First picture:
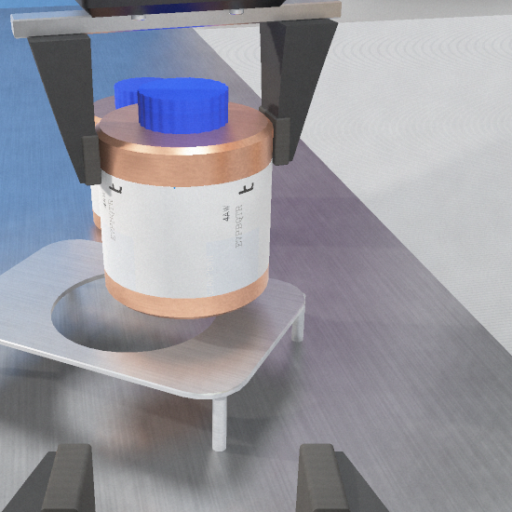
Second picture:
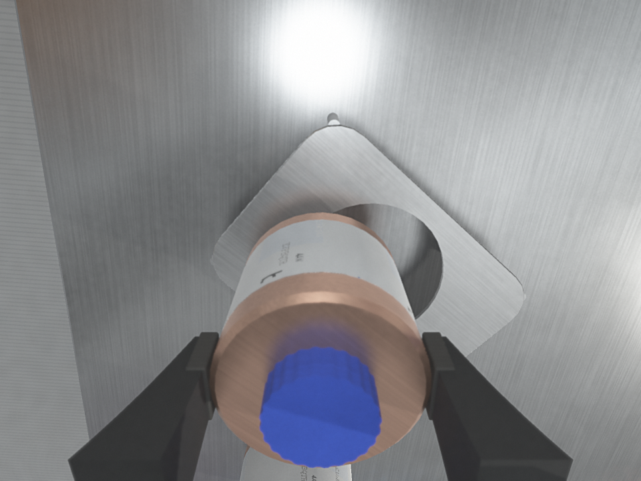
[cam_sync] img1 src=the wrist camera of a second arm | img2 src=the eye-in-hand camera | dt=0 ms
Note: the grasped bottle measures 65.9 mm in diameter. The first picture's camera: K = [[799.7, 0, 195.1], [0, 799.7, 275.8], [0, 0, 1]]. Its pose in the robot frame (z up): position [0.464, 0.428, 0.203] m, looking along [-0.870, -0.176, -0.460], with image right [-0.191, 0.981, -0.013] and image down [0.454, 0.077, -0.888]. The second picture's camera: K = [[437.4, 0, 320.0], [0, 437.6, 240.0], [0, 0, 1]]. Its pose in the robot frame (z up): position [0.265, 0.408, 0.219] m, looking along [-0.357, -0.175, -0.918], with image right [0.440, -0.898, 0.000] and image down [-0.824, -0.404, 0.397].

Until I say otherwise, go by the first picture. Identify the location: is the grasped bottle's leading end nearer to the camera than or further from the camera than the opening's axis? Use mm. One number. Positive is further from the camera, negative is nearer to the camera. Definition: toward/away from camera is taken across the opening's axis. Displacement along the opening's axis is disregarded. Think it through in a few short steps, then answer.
The first picture: leading end at (186, 280), opening at (134, 307)
The second picture: leading end at (320, 282), opening at (368, 274)
Let g be the gap along the axis, d the offset away from the first picture's camera, and s the offset to the right in the first picture
s ≈ 21.5 mm
In the first picture it looks 9.5 mm out along the axis: 0.87 g + 0.49 d - 0.02 s = 9.5
In the second picture it looks -0.7 mm out along the axis: 0.48 g + 0.8 d - 0.37 s = -0.7
Solving: g = 9.5 mm, d = 3.4 mm
Final answer: 3.4

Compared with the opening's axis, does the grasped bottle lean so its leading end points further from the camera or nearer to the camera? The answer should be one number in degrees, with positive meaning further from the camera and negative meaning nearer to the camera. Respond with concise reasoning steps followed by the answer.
If it were straight, the grasped bottle would be seen about 62° from end-on
It's seen about 62° from end-on
Its tail end leans 62 - 62 = 0°
Final answer: 0
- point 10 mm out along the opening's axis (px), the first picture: (133, 285)
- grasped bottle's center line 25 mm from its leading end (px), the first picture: (185, 224)
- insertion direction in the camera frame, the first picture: [0.01, 0.89, 0.46]
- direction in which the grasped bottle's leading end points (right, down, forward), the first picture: [0.01, 0.89, 0.46]
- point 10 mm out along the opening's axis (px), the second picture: (370, 285)
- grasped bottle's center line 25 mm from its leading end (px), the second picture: (320, 314)
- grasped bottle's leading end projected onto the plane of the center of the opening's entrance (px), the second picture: (320, 272)
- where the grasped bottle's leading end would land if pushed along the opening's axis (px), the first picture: (187, 300)

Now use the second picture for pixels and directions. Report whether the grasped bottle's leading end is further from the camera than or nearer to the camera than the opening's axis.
nearer

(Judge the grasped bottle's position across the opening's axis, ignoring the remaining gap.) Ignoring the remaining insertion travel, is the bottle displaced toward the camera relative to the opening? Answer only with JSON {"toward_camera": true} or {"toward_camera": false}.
{"toward_camera": true}
